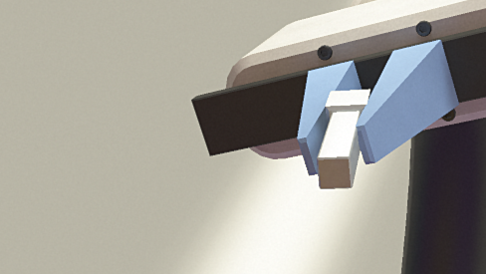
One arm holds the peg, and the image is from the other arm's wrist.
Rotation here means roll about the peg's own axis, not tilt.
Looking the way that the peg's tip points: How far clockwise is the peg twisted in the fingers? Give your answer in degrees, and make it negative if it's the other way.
-12
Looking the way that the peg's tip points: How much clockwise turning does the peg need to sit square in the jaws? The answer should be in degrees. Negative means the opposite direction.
12
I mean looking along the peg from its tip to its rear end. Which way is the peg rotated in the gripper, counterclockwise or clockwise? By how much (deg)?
clockwise, 12°
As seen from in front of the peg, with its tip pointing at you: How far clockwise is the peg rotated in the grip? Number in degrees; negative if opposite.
12
